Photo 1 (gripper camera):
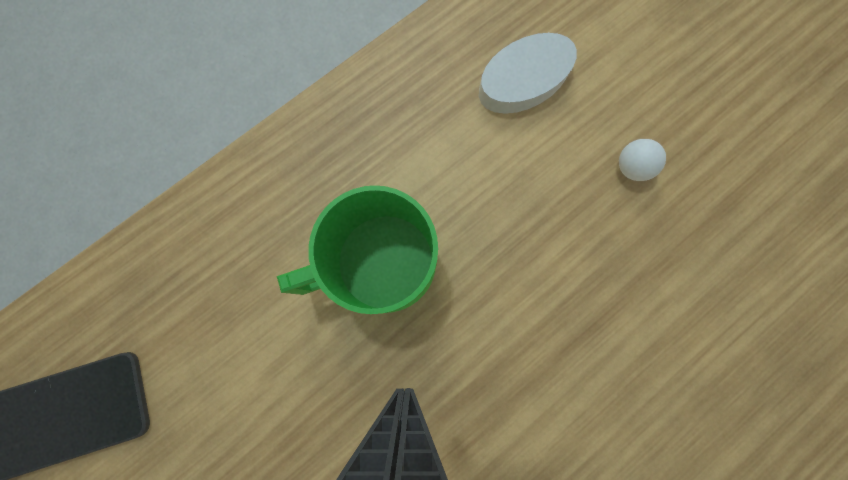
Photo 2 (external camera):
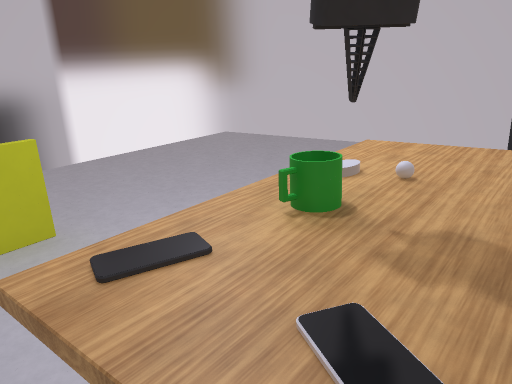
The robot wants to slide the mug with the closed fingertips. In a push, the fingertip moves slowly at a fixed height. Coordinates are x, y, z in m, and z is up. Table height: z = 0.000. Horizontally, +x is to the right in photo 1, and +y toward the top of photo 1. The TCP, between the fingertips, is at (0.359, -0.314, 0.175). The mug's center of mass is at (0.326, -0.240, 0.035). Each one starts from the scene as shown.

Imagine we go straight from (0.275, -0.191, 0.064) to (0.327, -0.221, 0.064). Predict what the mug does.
It slides, and turns clockwise by about 20° (seen from above).

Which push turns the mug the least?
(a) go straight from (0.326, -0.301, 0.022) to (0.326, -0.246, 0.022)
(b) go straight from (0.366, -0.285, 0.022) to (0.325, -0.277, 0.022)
(a)

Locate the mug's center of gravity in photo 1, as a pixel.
(374, 259)

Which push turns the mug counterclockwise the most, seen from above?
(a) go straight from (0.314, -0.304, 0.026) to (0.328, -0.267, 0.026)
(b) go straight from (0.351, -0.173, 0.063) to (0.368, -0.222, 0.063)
(a)

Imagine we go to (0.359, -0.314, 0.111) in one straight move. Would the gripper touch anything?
No.

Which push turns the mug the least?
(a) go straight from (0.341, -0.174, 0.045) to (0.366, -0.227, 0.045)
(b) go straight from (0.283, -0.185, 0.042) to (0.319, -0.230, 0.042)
(b)

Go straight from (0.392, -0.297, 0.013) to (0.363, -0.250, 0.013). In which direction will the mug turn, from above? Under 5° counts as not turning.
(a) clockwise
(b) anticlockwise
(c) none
b

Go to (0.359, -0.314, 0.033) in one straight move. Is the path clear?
Yes

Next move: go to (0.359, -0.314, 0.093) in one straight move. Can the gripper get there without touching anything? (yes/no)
yes
